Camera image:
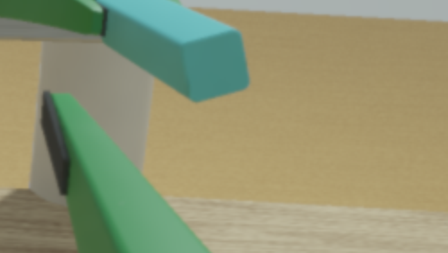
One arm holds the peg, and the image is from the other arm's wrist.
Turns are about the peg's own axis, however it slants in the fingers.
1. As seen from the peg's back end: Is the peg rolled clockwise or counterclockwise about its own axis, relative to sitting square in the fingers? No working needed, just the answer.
Clockwise
